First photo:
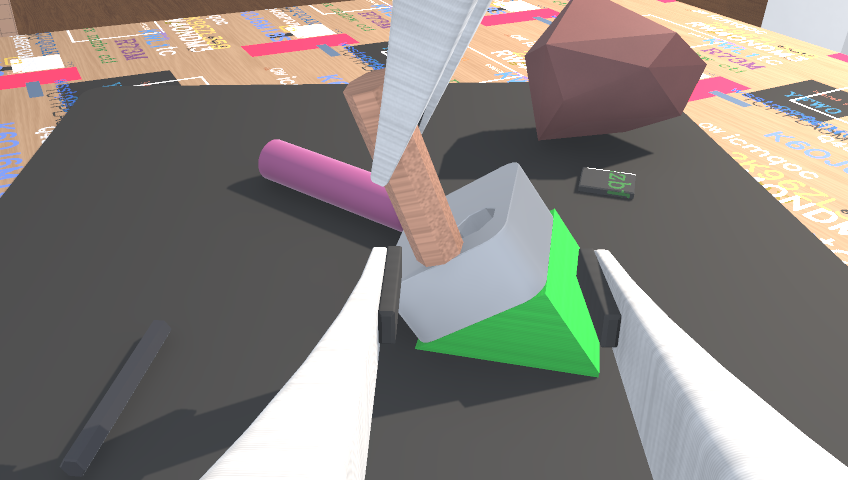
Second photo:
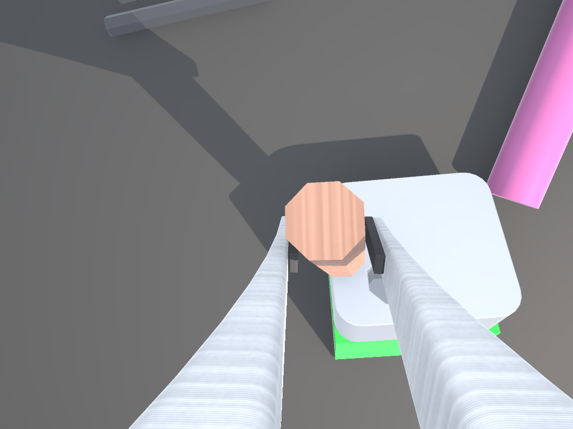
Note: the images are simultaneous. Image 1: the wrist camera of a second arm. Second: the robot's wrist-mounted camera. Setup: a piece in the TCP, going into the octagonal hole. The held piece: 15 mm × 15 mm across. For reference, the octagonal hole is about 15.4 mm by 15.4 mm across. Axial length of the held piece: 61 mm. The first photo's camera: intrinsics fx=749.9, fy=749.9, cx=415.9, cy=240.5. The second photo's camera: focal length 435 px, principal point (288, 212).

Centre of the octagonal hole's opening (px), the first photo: (474, 222)
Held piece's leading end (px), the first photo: (440, 251)
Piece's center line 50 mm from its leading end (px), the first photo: (383, 115)
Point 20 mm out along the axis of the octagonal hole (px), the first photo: (441, 175)
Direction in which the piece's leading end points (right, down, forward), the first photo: [0.34, 0.79, 0.51]
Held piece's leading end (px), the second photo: (341, 253)
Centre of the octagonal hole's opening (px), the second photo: (392, 278)
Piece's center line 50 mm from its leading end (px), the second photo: (329, 229)
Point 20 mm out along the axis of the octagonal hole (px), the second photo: (401, 255)
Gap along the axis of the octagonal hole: 2.4 mm
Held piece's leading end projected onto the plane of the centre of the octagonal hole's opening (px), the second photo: (341, 256)
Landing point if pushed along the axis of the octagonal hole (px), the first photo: (444, 256)
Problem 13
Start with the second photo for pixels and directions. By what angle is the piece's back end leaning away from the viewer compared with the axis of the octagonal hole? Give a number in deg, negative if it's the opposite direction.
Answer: -17
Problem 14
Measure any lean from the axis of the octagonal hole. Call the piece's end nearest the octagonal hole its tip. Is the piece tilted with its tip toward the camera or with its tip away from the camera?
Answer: It's tilted 17° with its tip away from the camera.
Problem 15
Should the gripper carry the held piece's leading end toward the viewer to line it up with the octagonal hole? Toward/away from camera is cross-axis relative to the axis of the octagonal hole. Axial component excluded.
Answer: Yes
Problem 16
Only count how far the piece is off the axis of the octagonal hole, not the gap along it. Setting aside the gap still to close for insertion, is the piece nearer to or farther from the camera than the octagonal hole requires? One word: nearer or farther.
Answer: farther
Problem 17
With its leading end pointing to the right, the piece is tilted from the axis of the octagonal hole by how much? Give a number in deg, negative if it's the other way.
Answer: +1
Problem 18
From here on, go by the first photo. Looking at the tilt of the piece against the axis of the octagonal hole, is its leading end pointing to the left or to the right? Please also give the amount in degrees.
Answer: Left, 12 degrees
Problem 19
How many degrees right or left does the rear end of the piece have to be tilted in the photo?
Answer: 12° left.
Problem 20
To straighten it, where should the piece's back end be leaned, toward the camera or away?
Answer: It should be leaned away from the camera.
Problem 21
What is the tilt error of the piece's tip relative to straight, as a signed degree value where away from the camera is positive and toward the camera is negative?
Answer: +12°
